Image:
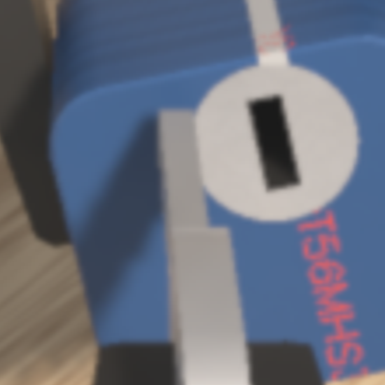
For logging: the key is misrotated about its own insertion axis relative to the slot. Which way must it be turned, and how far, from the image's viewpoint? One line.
counterclockwise 12 degrees
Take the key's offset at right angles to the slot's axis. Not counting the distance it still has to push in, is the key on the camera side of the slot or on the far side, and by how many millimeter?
On the camera side, 1.7 mm.
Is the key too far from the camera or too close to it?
Too close to the camera, by 1.7 mm.
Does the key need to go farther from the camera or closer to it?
Farther from the camera, by 1.7 mm.
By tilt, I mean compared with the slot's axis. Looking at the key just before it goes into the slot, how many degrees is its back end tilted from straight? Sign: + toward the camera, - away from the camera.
-2°
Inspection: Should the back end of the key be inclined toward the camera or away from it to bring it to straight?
The back end should be inclined 2° toward the camera.
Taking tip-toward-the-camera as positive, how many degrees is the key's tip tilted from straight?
2 degrees
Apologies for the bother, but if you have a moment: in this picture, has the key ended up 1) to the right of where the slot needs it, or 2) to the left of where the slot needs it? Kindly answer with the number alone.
2
